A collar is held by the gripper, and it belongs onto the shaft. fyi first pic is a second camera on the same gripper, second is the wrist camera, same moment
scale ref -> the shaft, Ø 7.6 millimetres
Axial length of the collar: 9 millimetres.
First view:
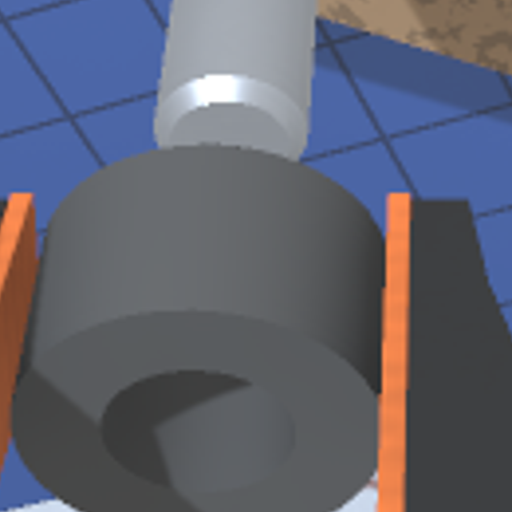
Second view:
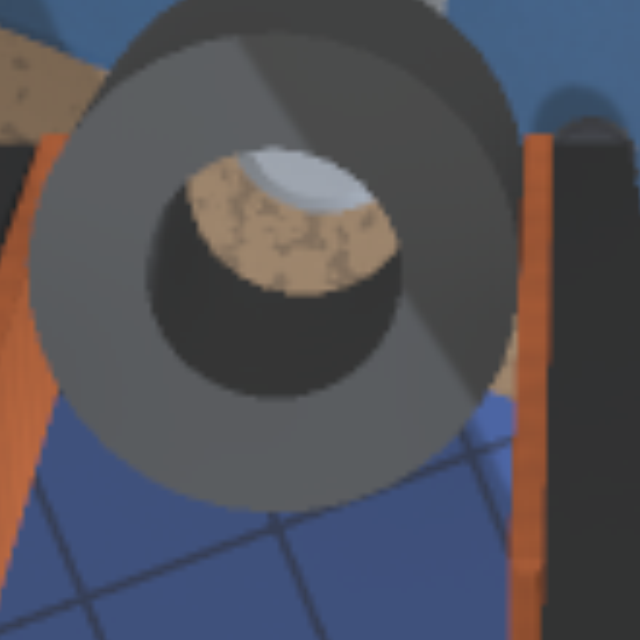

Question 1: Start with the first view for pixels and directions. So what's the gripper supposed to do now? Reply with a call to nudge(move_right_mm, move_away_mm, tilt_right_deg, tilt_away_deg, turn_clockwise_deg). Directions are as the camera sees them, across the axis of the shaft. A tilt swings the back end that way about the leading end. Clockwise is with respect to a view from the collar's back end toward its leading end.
nudge(0.0, -0.1, 0, 0, 0)
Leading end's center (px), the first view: [216, 260]
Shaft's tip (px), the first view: [229, 144]
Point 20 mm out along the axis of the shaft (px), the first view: [190, 506]
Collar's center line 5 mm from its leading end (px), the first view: [207, 350]
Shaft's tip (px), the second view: [322, 124]
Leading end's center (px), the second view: [303, 181]
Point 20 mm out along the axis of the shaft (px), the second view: [259, 322]
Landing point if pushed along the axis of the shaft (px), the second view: [322, 120]
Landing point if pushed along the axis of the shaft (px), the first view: [229, 146]
